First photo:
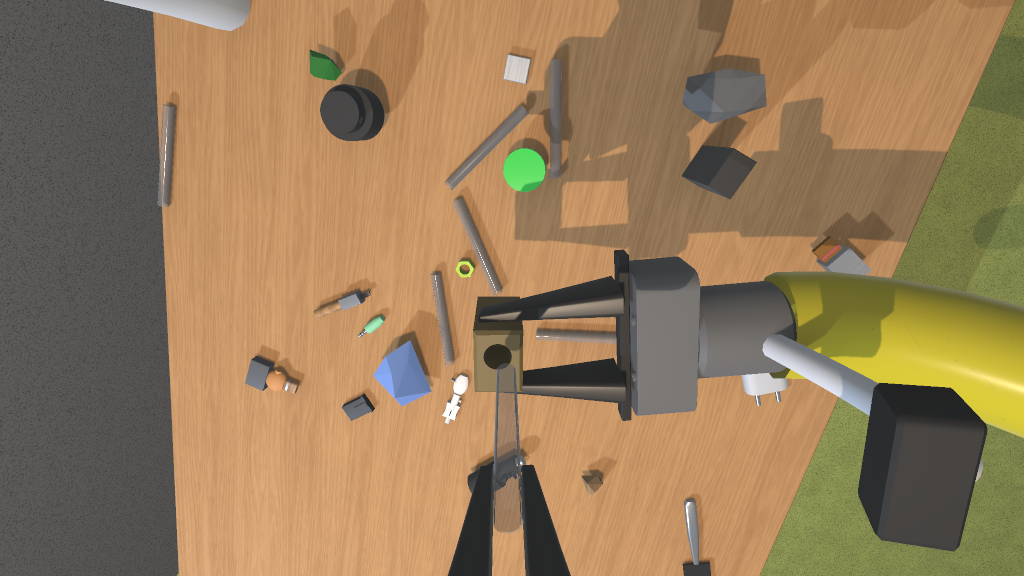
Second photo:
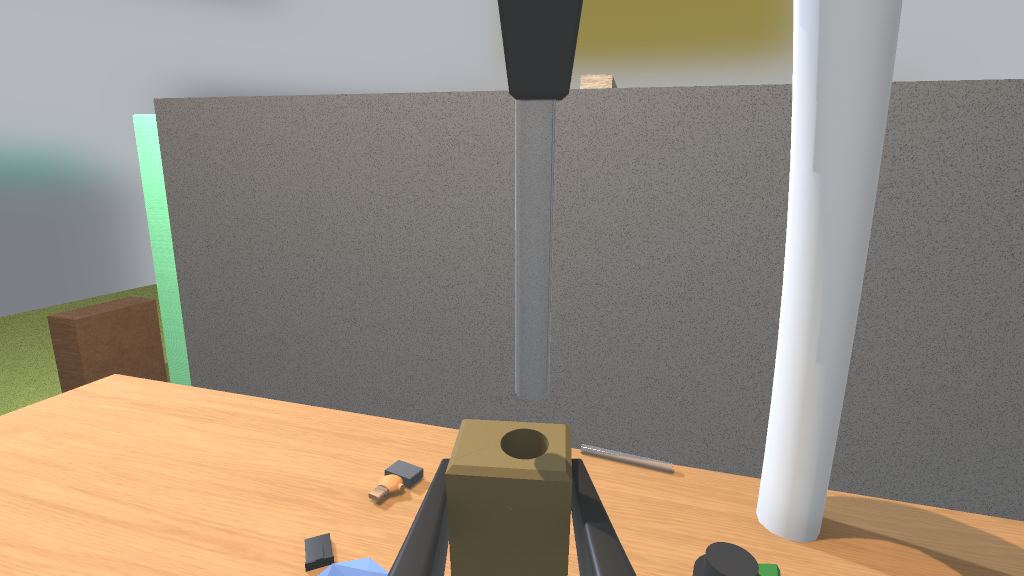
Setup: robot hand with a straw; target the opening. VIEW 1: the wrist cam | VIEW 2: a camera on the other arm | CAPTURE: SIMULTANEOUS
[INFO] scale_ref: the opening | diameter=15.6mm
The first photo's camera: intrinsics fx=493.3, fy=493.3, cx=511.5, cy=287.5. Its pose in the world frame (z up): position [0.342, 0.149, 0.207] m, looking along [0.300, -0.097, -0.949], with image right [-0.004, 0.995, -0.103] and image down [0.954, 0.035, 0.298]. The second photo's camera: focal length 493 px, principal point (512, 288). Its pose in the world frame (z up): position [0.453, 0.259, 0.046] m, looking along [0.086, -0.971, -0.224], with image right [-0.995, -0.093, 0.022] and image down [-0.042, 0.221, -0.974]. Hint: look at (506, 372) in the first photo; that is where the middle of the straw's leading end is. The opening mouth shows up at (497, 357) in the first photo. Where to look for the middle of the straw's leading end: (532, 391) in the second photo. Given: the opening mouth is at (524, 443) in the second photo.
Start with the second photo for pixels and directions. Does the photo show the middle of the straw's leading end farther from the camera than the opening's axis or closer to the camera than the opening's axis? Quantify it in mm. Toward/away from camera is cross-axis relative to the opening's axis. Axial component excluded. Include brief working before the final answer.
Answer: The second photo: tip at (532, 391), opening at (524, 443)
The first photo: tip at (506, 372), opening at (497, 357)
Let g be the gap along the axis, d the offset away from the second photo's camera, and s the offset to the right in the second photo
s ≈ 2.2 mm
In the second photo it looks 14.7 mm out along the axis: 0.79 g + 0.61 d = 14.7
In the first photo it looks 4.5 mm across the axis (right is positive): -1.0 d - 0.08 s = 4.5
Solving: g = 22.2 mm, d = -4.7 mm
Final answer: Closer, 4.7 mm

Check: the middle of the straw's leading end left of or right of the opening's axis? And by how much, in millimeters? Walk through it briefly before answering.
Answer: Tip at (532, 391), opening at (524, 443)
Gap along the axis ≈ 22.1 mm
Pushed straight in, it lands at (531, 452)
Its miss has a component of 6.8 px right
Scale that way ≈ 3.17 px/mm
Offset = 6.8 / 3.17 = 2.1 mm
Final answer: Right, 2.1 mm

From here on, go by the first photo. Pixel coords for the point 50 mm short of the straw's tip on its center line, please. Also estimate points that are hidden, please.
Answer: (506, 430)

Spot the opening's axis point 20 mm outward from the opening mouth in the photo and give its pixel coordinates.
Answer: (497, 374)

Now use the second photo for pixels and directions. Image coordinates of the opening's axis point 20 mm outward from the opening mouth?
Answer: (525, 388)

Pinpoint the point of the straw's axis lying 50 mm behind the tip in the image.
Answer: (534, 225)

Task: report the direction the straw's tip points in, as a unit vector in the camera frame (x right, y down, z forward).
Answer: [0.00, 0.94, 0.34]

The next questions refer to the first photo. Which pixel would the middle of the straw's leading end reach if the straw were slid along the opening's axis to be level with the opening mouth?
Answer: (505, 352)

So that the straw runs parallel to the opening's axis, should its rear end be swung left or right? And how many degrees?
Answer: 0°
